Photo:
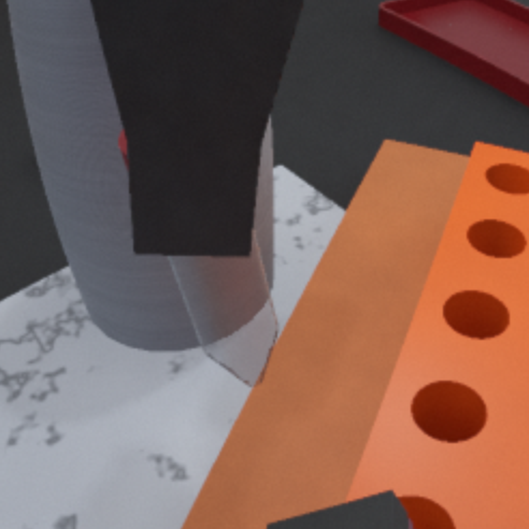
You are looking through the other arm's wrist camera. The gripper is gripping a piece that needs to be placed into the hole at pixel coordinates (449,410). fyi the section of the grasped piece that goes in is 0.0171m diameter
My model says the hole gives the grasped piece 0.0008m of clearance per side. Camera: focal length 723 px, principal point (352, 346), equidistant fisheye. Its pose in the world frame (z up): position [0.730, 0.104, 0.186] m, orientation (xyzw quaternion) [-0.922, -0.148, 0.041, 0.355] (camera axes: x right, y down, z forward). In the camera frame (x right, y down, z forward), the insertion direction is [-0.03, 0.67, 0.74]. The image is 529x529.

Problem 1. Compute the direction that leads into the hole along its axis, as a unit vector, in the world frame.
[0.00, 0.00, -1.00]
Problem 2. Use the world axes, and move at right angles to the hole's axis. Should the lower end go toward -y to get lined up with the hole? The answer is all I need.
No
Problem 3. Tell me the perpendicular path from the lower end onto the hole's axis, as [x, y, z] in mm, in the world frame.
[43.9, 13.9, 0.0]
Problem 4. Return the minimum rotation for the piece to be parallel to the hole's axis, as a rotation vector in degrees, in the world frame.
[-2, 8, 0]
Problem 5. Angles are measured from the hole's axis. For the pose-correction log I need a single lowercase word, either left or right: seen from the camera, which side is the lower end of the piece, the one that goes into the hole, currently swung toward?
right
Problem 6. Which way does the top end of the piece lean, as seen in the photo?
Left
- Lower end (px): (254, 379)
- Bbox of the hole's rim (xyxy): [411, 380, 487, 442]
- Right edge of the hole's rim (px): (487, 412)
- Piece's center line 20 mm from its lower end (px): (234, 318)
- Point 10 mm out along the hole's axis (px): (455, 384)
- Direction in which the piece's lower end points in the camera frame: [0.11, 0.67, 0.73]
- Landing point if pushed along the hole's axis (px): (257, 407)
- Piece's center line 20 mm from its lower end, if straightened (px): (247, 318)
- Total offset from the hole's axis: 4.60 cm
